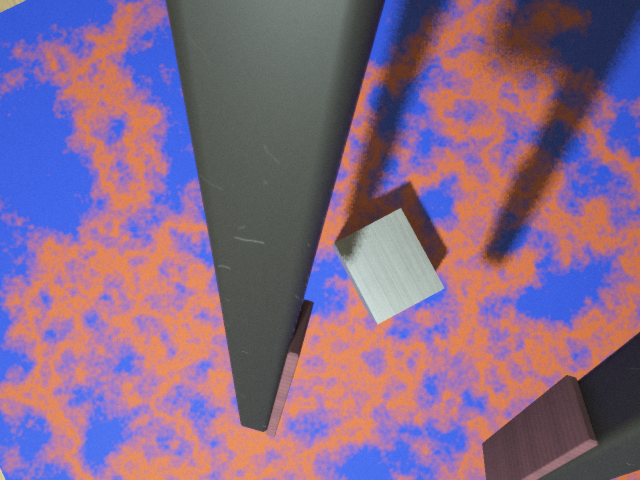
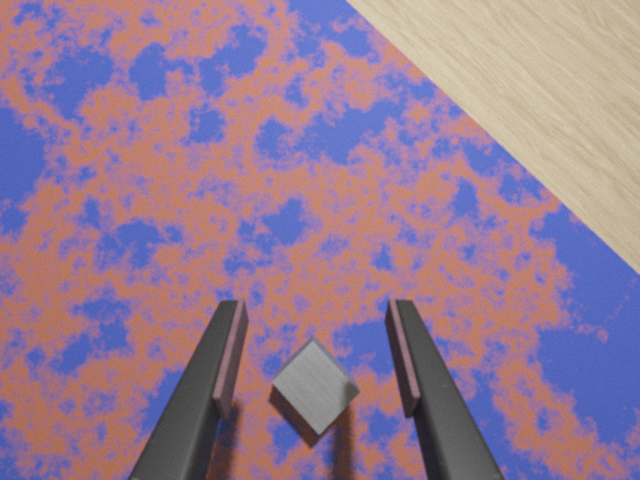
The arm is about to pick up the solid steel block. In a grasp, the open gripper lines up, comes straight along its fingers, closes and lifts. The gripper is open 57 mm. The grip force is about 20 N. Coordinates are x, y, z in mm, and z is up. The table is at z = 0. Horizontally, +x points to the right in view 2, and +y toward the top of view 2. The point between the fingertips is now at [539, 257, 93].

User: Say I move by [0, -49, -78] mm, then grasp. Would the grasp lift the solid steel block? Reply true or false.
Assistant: true

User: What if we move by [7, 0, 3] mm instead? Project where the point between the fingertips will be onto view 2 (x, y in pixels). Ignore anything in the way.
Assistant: [334, 310]

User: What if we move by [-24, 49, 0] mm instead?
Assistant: [261, 193]
